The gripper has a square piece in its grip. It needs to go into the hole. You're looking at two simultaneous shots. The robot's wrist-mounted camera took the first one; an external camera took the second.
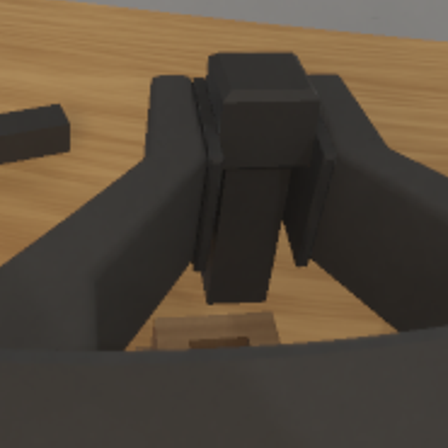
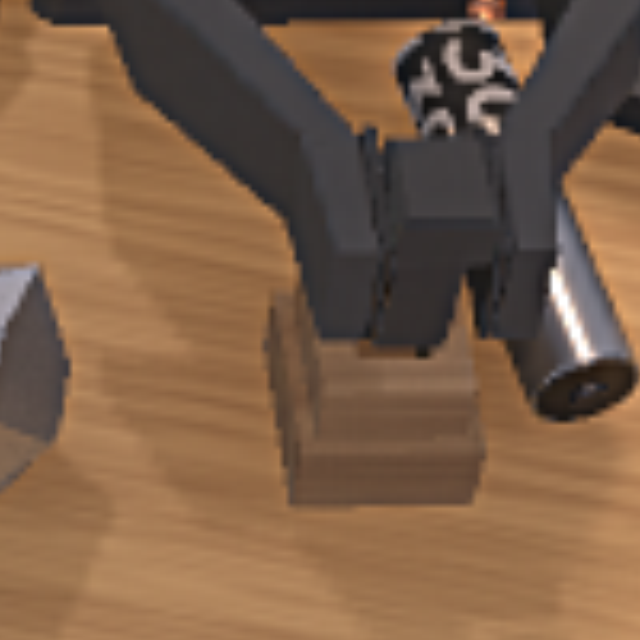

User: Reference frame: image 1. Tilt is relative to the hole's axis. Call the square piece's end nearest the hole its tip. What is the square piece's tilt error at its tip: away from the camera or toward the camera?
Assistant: The tip is off by 5.4° toward the camera.

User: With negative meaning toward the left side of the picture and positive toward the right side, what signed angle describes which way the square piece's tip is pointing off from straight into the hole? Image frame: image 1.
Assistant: +1.6°

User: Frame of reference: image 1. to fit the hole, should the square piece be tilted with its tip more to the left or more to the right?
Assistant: left

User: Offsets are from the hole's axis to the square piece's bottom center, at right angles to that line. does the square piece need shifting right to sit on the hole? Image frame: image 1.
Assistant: yes

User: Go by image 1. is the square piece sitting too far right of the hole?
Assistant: no

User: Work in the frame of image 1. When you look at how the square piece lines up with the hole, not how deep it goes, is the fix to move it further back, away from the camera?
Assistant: No
